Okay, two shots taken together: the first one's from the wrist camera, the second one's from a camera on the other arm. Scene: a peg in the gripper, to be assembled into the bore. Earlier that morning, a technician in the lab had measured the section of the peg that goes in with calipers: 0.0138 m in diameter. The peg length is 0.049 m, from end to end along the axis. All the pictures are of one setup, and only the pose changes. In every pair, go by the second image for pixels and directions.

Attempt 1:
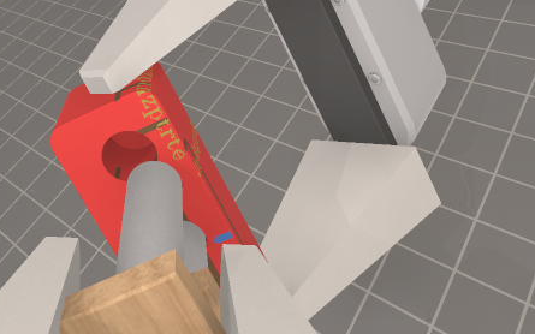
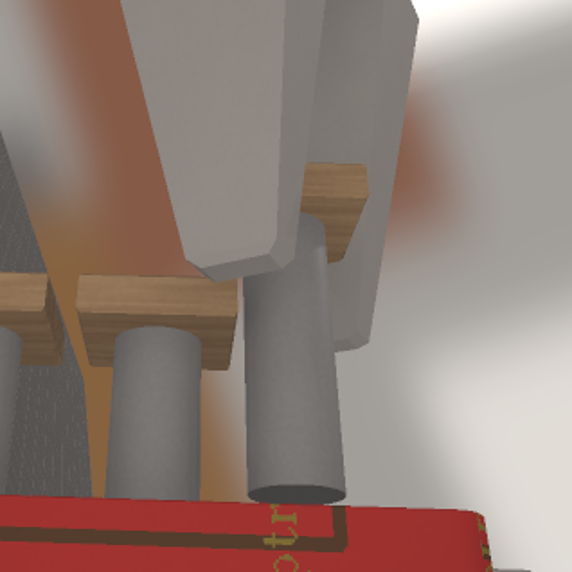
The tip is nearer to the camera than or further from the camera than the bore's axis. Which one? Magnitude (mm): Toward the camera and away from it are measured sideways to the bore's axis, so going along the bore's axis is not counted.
nearer, 4 mm
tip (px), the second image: [296, 495]
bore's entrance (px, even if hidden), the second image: [354, 527]
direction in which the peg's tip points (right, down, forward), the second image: [-0.03, 0.84, -0.54]

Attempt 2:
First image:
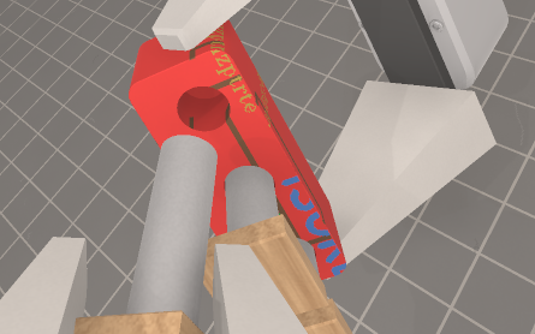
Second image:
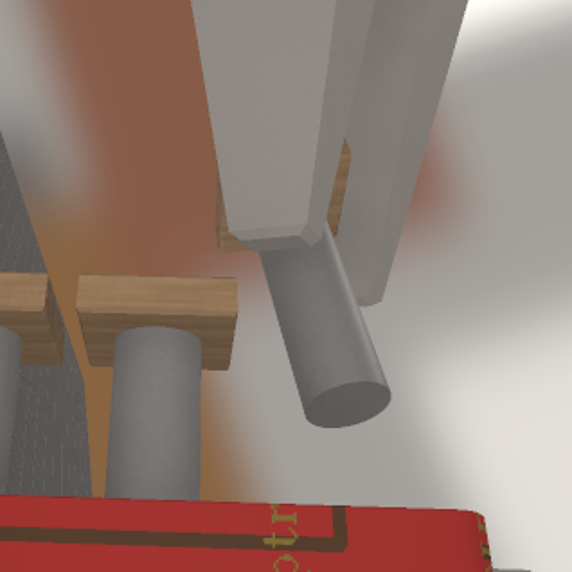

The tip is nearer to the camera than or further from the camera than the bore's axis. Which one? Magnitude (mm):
further, 3 mm
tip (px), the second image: [348, 405]
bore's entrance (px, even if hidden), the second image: [354, 527]
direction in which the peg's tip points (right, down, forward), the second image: [0.14, 0.70, -0.70]

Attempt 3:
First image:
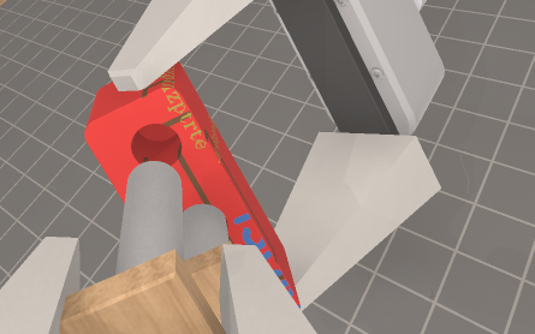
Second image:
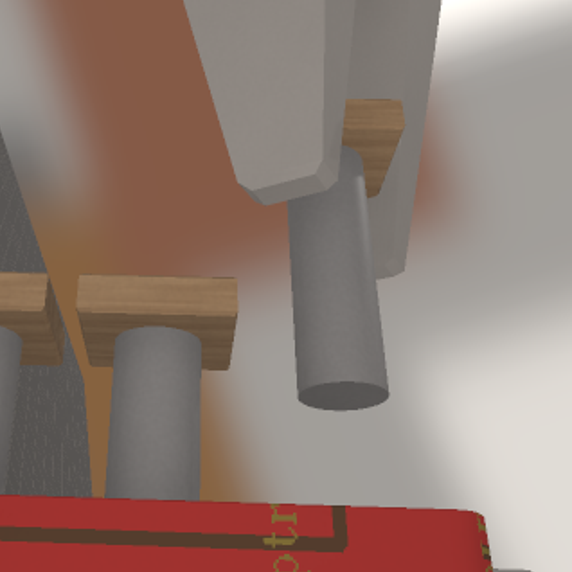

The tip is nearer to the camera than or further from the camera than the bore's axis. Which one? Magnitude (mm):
0 mm
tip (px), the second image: [343, 396]
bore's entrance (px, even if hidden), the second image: [354, 527]
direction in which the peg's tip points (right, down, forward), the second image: [-0.03, 0.84, -0.54]
